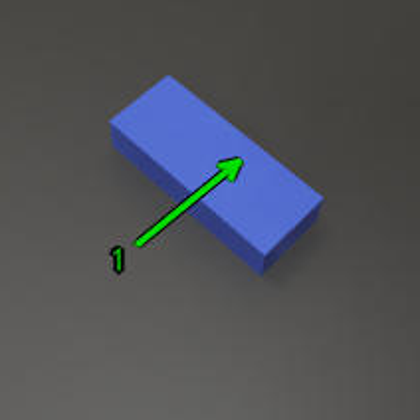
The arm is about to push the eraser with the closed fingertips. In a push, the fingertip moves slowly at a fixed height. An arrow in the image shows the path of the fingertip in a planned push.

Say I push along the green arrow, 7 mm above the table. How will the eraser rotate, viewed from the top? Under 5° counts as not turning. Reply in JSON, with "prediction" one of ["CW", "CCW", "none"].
{"prediction": "CCW"}

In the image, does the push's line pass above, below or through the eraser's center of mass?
Below it

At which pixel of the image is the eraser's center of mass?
(212, 170)

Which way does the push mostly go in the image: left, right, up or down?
right

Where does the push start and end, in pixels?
From (138, 243) to (238, 162)
